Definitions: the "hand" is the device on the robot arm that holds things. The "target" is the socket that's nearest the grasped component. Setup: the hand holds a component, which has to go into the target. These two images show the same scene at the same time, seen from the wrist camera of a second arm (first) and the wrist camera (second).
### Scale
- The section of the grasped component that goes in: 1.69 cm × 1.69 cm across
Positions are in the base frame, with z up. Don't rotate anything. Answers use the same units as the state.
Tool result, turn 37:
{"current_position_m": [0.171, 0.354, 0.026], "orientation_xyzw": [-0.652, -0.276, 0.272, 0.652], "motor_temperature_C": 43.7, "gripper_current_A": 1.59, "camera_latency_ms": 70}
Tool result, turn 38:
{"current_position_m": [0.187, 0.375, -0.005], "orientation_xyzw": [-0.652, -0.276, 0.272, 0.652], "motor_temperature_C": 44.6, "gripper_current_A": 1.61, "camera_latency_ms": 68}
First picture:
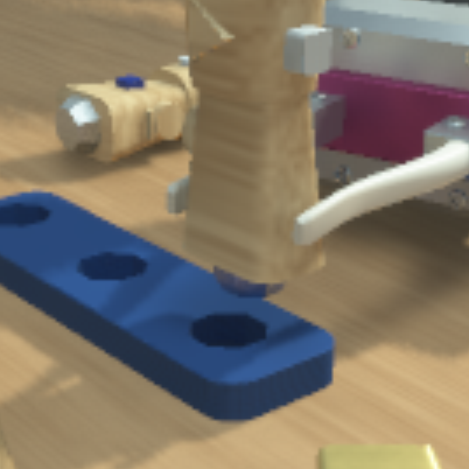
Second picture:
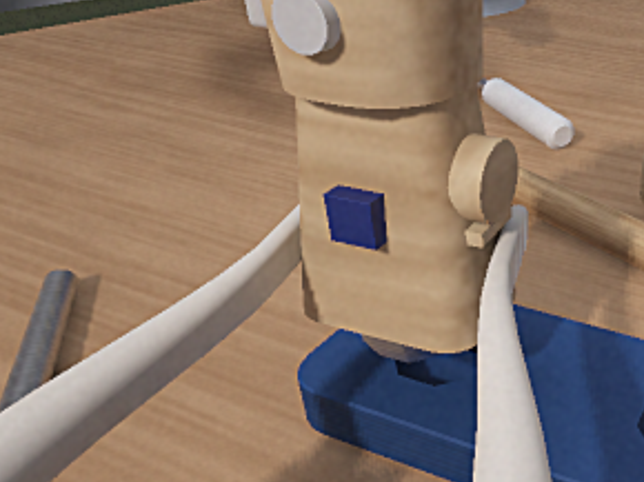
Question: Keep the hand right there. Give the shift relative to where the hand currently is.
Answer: [0.000, 0.000, 0.000]
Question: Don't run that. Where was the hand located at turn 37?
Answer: [0.171, 0.354, 0.026]
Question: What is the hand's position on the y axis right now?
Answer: 0.375
